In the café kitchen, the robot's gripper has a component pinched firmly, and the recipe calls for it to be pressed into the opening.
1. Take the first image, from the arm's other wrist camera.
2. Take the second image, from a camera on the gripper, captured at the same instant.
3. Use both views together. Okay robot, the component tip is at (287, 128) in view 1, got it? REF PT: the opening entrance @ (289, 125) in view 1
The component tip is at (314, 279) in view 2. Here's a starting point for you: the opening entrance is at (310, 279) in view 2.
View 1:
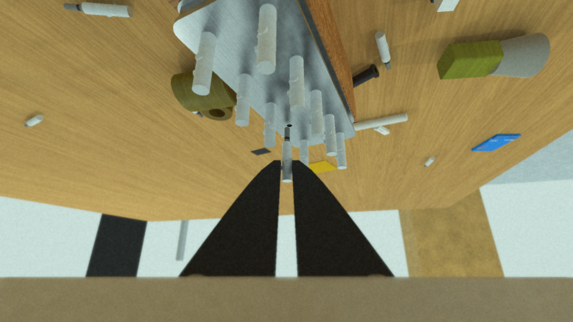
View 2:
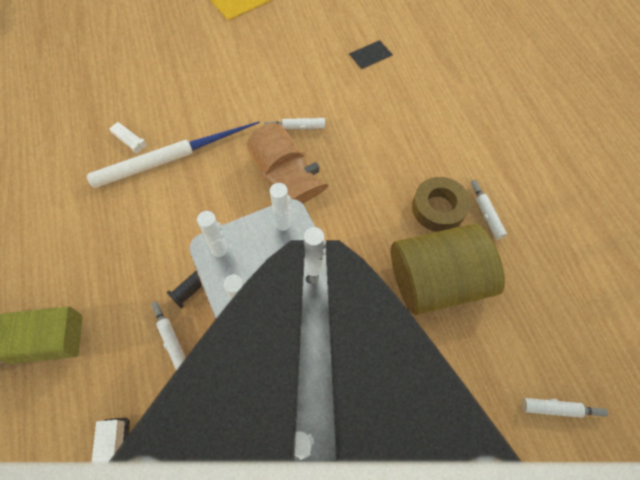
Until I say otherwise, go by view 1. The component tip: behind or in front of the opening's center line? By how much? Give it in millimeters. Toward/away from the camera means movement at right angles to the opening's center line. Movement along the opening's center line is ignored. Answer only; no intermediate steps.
1 mm in front

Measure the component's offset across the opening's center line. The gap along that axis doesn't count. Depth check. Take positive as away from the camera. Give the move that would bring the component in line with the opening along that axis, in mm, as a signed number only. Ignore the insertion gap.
+1

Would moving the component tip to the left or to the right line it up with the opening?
right

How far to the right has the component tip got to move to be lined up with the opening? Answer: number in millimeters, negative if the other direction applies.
2
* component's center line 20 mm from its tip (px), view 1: (287, 155)
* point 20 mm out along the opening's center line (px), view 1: (289, 152)
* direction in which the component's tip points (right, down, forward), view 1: [0.00, -0.93, 0.36]
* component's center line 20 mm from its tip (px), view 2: (314, 258)
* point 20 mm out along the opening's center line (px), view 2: (309, 258)
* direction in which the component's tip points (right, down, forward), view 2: [0.00, 0.44, 0.90]
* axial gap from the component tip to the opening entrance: 3 mm
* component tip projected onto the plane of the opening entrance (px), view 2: (314, 281)
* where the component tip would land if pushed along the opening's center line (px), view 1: (287, 124)
